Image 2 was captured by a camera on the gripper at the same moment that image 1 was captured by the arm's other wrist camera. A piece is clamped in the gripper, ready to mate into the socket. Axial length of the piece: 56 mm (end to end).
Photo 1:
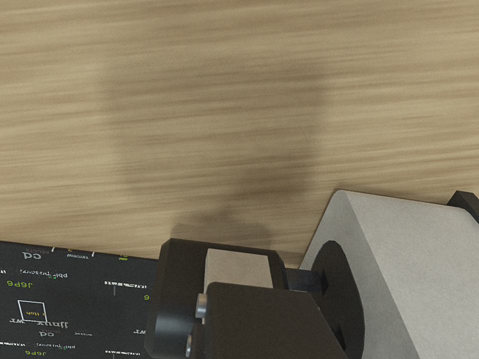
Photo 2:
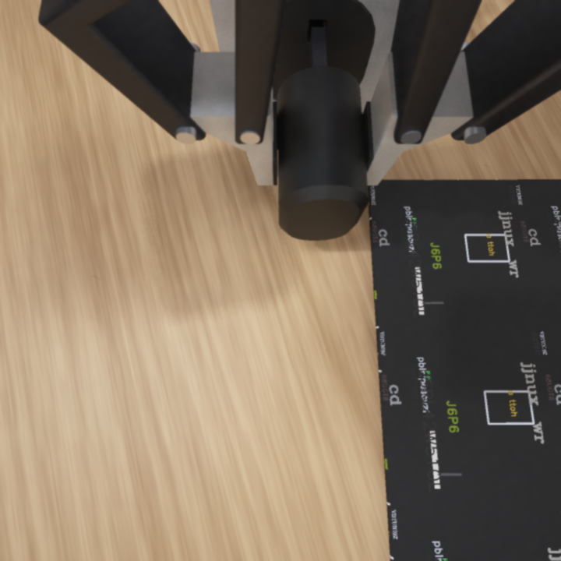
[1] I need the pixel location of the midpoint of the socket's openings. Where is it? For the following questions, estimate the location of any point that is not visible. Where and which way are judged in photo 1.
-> (330, 308)
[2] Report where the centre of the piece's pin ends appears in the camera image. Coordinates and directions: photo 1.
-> (326, 309)
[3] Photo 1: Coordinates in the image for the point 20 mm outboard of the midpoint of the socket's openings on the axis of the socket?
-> (272, 302)
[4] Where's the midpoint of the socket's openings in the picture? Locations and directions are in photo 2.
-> (313, 61)
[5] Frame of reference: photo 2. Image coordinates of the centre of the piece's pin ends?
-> (314, 64)
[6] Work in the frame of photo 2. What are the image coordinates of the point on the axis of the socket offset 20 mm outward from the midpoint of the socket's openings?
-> (315, 113)
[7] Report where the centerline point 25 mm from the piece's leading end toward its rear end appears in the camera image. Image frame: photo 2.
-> (316, 130)
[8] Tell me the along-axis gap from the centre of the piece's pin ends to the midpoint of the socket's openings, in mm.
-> 2 mm
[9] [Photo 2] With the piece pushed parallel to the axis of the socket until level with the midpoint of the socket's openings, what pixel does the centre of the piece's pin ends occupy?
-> (313, 60)
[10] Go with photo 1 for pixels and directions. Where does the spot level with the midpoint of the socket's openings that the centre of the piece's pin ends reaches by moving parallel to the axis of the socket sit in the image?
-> (330, 309)
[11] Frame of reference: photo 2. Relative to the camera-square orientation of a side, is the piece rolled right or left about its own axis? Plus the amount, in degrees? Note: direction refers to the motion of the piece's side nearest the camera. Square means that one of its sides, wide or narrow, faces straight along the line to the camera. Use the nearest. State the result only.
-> Right, 7°
